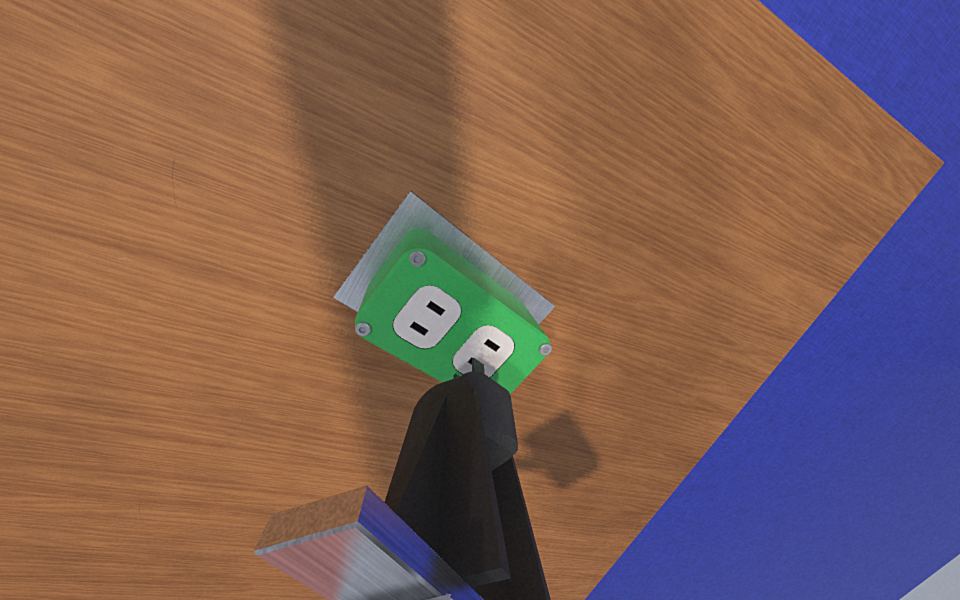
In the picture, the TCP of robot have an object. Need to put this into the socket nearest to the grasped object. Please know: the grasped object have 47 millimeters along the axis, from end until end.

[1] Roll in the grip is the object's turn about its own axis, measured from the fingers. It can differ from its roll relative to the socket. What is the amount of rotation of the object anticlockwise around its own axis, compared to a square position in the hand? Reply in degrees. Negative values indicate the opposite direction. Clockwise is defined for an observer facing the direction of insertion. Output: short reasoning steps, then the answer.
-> Across its tip, its midline runs from (463, 365) to (473, 372)
Square in the fingers, that would run from (465, 364) to (471, 374)
So it's rolled about 24° anticlockwise
Answer: 24
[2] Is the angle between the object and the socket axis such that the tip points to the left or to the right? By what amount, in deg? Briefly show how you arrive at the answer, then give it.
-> Tip at (468, 369)
10 mm back along its center line: (468, 384)
If it were straight, that would be at (471, 382)
The difference has a component of 3.5 px to the left
At about 2.28 px/mm, that's 3.5 / 2.28 = 1.5 mm
Its tail end leans asin(1.5 / 10) = 9° that way, so its tip points to the right
Answer: Right, 9°
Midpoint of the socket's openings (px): (483, 354)
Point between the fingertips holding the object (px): (466, 415)
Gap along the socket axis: 9.9 mm
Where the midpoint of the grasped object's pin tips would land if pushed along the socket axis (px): (465, 357)
